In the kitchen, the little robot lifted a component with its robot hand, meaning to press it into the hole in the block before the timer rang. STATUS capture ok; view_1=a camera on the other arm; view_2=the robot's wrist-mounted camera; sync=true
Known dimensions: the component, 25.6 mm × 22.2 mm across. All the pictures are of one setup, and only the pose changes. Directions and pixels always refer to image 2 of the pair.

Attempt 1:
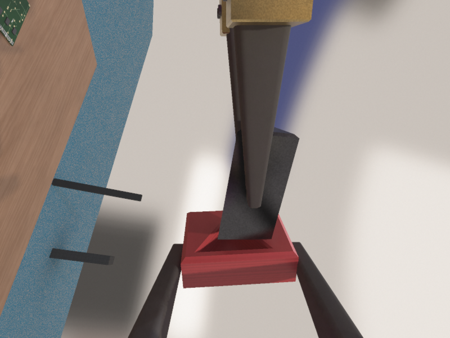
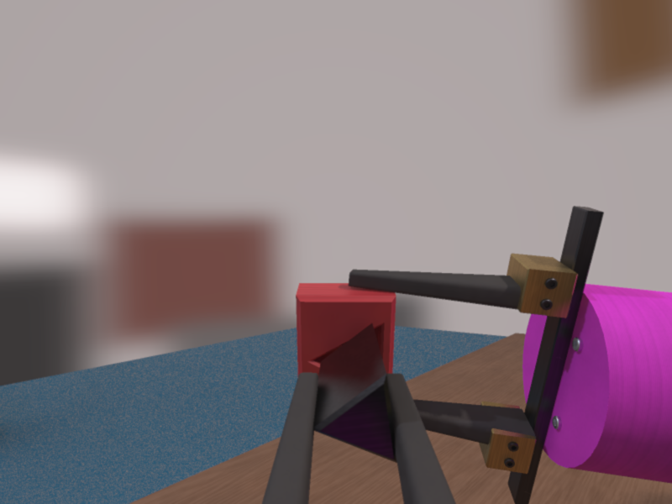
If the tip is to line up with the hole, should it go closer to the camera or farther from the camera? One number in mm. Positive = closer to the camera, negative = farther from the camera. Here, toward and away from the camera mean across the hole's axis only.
-4.1
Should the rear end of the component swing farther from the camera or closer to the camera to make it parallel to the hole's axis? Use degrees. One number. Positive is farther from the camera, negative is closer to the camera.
9.7
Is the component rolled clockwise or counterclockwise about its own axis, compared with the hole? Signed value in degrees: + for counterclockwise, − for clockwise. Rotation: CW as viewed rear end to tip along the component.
8.3
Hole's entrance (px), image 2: (357, 361)
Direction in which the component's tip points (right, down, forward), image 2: [0.01, -0.10, 1.00]
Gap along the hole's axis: 2.3 mm

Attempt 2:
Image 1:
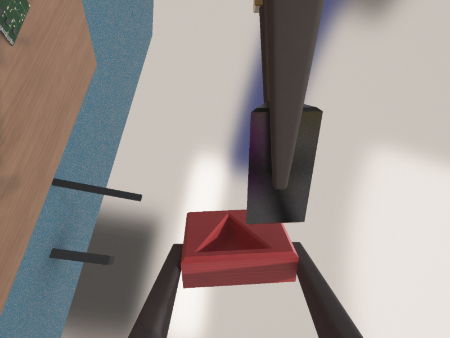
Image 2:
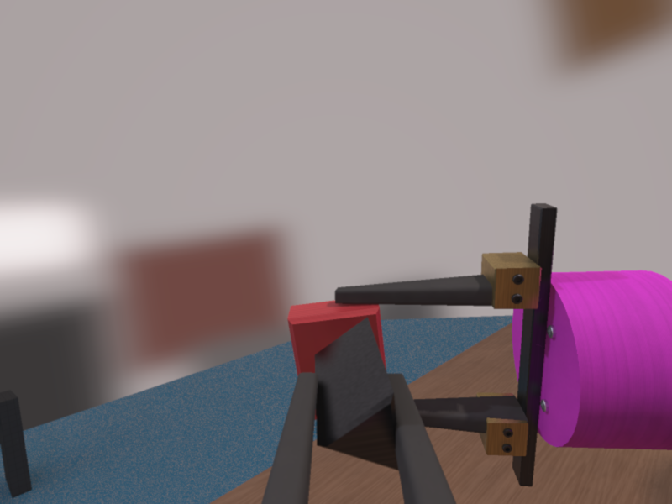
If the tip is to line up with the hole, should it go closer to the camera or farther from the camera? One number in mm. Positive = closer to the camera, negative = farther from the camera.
-18.2
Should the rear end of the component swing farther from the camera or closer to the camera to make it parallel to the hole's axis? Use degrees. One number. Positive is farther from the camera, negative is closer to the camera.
0.3
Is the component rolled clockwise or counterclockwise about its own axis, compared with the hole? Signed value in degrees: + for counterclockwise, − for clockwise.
-0.5
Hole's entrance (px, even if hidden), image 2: (353, 372)
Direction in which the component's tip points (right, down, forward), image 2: [-0.06, -0.25, 0.97]
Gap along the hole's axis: 11.5 mm

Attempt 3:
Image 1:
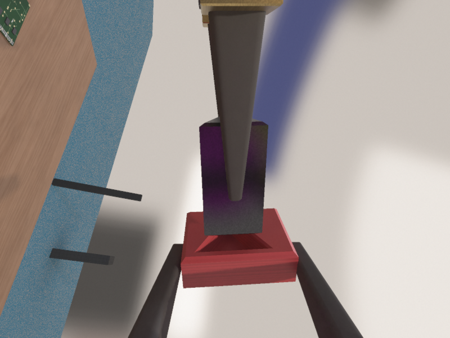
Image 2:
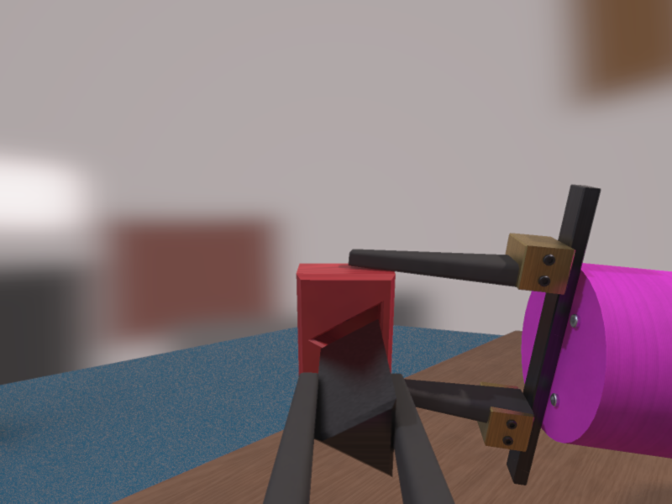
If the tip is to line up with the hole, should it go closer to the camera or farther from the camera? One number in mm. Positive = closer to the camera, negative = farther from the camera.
0.0
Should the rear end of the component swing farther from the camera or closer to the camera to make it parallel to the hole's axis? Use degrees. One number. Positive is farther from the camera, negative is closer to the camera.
0.0
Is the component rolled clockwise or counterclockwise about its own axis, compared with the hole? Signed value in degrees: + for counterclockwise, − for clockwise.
0.0
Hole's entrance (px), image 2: (357, 340)
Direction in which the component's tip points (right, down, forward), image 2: [0.01, -0.26, 0.96]
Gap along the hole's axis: 5.5 mm

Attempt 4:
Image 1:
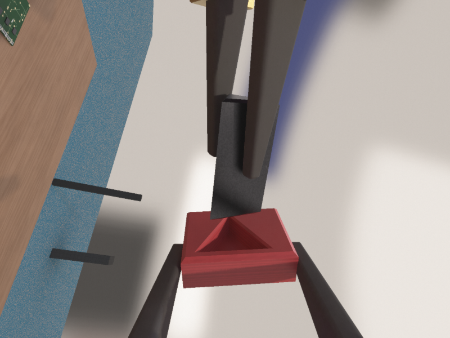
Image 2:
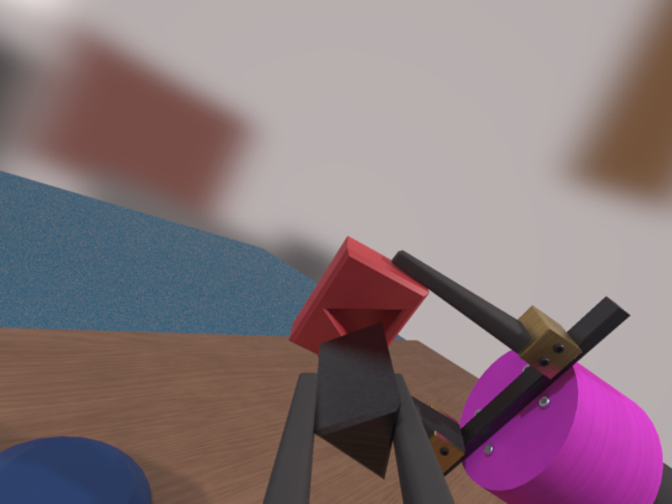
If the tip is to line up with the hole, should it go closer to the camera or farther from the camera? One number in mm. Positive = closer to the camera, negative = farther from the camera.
-0.5
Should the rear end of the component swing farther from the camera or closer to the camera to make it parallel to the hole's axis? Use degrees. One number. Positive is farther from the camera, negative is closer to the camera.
7.1
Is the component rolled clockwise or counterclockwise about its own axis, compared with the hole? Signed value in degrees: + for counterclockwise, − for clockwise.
21.7
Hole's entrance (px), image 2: (363, 329)
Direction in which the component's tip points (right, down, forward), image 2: [0.01, -0.26, 0.96]
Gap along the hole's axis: 13.0 mm

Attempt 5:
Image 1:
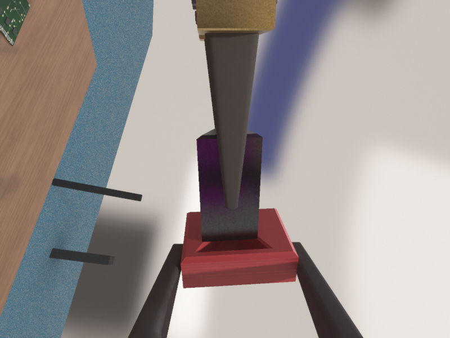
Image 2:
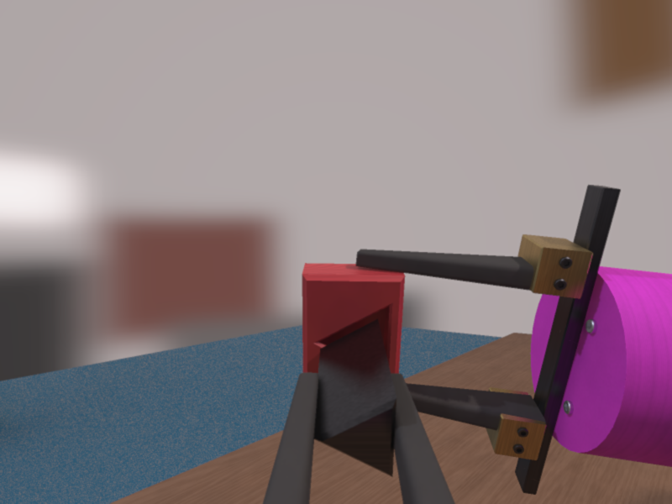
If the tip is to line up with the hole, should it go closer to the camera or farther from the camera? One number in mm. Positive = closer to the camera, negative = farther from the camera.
1.0
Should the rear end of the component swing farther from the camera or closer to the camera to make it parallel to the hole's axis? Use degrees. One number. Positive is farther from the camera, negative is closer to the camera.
0.0
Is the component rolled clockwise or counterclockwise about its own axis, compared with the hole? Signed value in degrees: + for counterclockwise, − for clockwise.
0.7
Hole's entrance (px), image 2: (364, 343)
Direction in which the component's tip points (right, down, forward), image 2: [0.00, -0.26, 0.96]
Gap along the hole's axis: 0.2 mm
